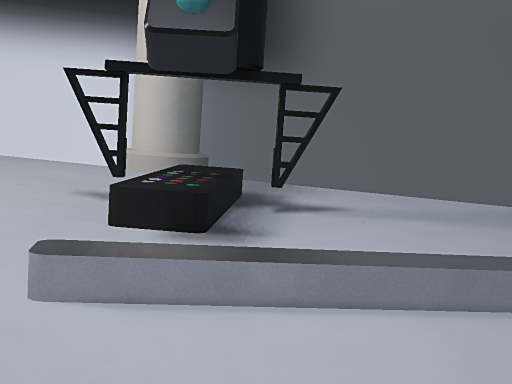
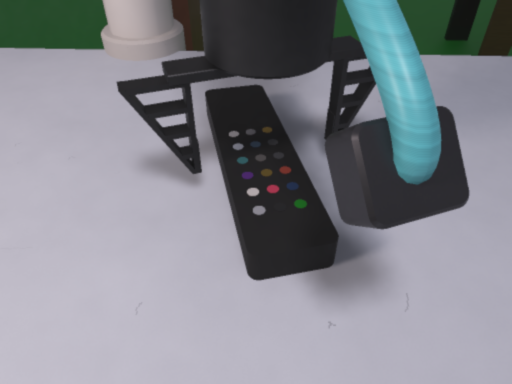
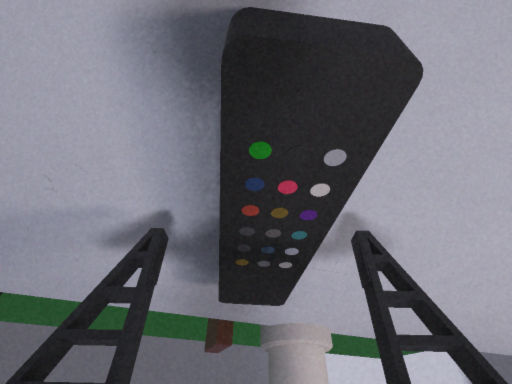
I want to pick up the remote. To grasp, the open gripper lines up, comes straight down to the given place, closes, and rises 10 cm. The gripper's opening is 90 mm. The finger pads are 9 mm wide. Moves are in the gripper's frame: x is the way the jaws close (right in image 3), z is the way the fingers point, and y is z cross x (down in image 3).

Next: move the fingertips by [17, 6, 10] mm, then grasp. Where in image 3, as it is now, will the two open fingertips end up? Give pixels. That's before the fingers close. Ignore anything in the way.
[207, 222] and [378, 224]

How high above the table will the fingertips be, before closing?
6 mm

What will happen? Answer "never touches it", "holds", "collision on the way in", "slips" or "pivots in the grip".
holds

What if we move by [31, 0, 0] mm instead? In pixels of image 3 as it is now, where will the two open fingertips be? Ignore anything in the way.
[231, 234] and [419, 236]

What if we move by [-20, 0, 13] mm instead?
[134, 211] and [308, 213]

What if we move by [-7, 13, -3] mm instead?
[159, 251] and [334, 253]
